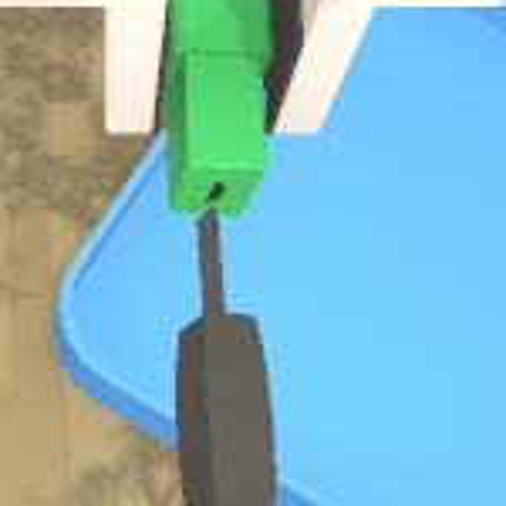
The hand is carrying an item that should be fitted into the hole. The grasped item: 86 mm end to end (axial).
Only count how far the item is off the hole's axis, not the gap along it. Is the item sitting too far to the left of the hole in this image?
Yes

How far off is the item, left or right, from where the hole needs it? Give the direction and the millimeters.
1.2 mm left

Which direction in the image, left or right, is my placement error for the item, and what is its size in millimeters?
Left, 1.2 mm

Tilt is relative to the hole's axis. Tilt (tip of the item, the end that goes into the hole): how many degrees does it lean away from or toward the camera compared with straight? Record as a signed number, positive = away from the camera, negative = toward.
-3°

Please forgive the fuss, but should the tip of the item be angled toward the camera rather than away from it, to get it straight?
No

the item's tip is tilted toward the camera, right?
yes
